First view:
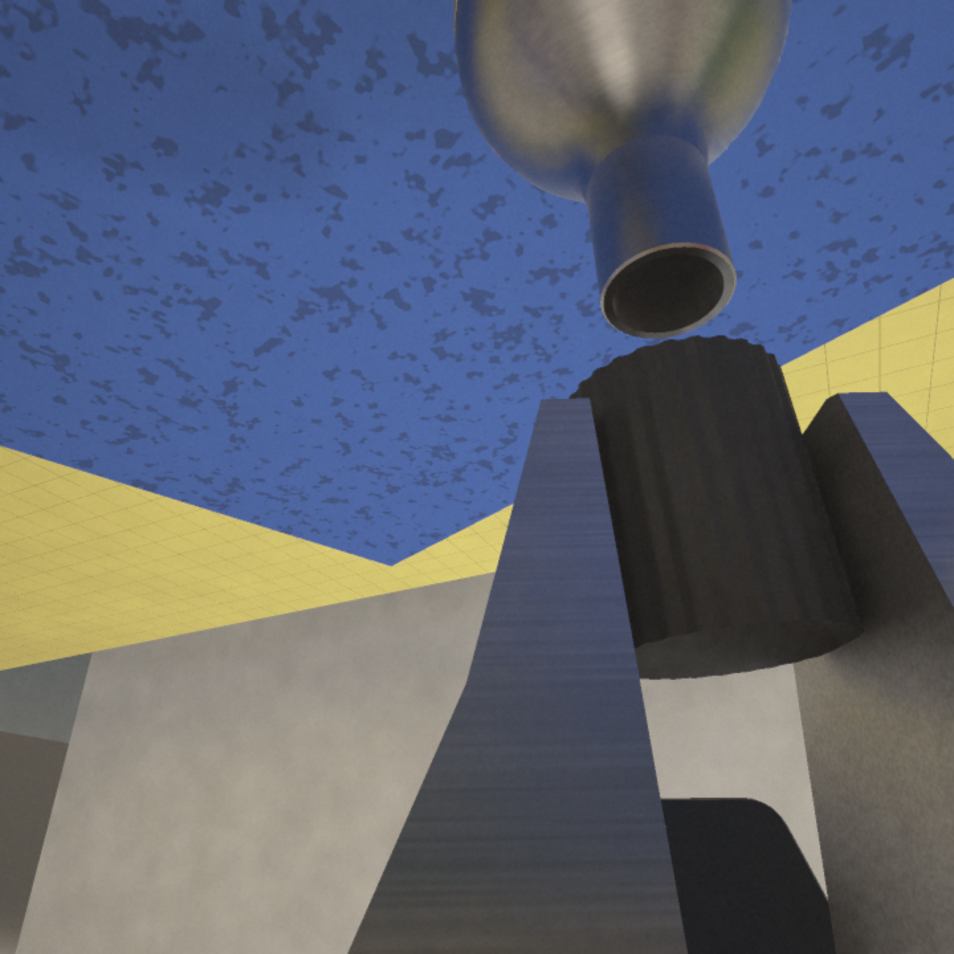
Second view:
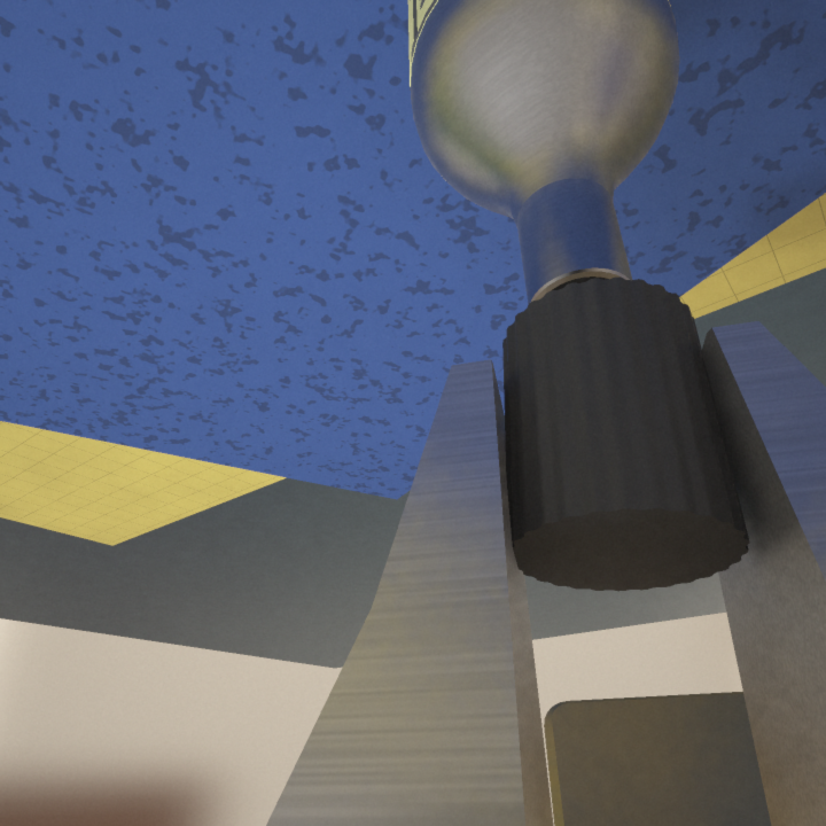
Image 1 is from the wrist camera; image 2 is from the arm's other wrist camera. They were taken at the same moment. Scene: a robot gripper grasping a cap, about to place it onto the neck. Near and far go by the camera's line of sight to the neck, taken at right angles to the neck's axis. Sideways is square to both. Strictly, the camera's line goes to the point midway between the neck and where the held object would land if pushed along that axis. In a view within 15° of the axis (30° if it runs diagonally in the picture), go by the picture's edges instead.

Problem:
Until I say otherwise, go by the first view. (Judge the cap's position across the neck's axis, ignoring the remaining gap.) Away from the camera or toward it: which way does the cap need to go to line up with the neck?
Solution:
toward
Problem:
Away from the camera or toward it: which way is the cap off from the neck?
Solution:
away
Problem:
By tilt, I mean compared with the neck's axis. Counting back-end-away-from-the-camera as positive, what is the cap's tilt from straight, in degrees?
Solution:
5 degrees
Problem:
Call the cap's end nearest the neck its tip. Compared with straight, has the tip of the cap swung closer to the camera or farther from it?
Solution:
closer
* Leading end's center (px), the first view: (670,400)
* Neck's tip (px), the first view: (667,296)
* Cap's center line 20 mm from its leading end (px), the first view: (716,605)
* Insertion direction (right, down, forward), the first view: [-0.02, -0.87, 0.50]
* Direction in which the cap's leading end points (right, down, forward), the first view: [-0.07, -0.89, 0.44]
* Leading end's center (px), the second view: (595,344)
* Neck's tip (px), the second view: (581,306)
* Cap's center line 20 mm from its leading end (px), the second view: (617,513)
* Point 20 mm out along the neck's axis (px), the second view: (610,452)
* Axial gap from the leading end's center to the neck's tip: 9.0 mm
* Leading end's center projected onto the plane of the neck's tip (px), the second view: (582,281)
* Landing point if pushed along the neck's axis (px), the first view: (656,328)
